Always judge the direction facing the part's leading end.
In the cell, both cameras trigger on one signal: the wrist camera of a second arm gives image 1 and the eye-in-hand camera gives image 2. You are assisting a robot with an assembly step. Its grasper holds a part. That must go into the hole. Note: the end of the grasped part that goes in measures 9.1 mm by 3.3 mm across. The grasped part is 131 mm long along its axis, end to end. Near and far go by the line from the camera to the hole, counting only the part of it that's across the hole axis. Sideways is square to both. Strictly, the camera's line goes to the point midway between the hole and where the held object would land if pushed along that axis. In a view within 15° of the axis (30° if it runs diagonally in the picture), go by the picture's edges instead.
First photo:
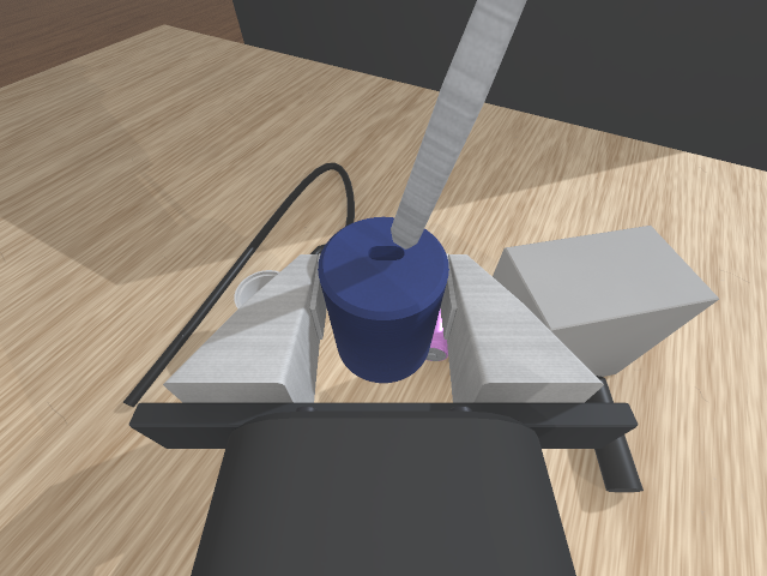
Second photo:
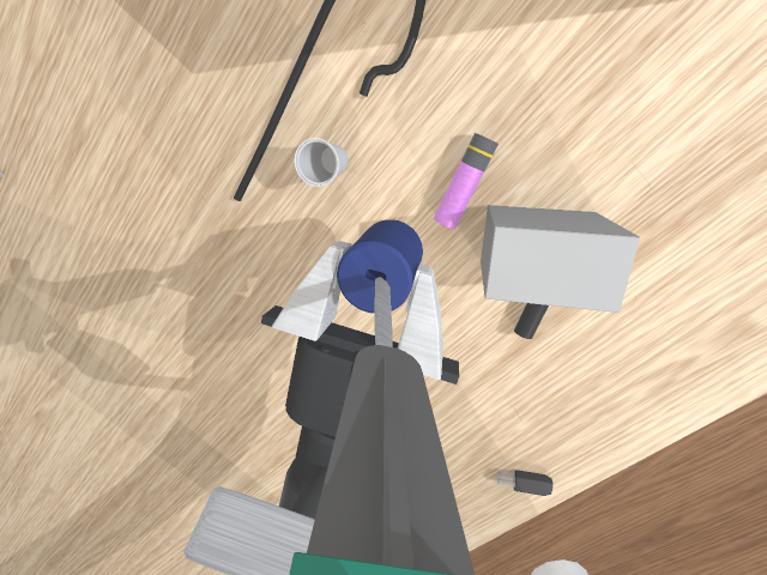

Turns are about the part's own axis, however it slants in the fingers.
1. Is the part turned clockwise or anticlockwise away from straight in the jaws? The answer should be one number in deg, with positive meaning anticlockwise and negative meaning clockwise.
30.5

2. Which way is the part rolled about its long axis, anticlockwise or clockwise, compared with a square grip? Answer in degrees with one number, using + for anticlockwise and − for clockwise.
30.5

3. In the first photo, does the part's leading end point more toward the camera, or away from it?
Away
